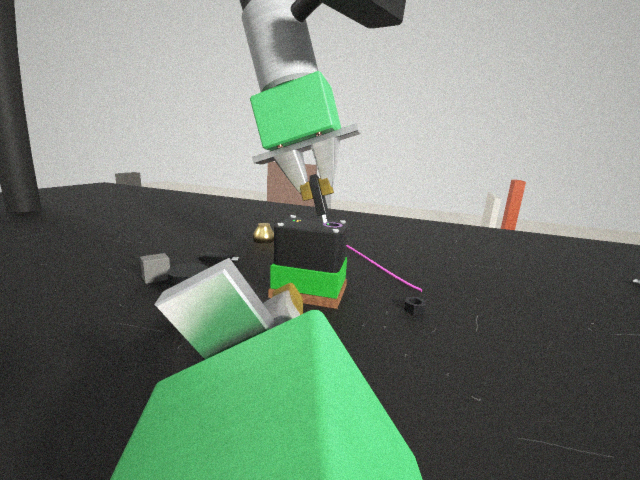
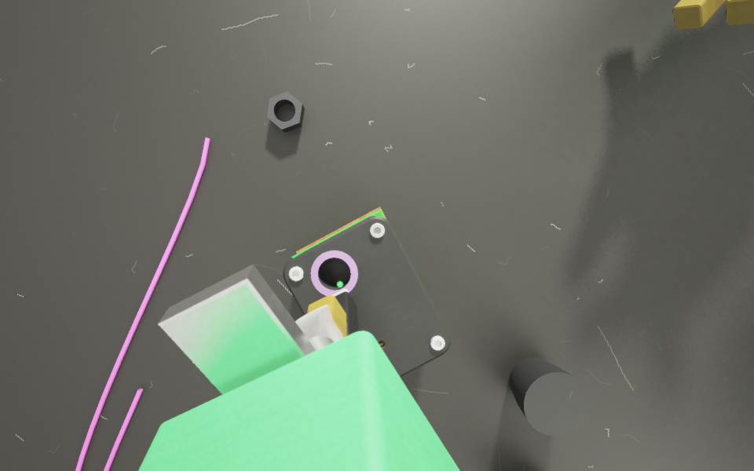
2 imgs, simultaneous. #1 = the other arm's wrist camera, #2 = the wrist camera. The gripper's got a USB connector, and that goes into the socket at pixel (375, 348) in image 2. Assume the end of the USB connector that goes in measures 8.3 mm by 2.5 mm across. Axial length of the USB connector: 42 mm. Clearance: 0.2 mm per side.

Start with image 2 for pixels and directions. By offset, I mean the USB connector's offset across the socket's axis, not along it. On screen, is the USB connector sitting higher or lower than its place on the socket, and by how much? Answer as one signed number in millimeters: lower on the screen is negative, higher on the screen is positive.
+20.1 mm
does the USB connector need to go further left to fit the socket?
no
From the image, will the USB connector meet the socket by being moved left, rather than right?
No
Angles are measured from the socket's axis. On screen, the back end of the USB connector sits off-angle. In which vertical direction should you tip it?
Up
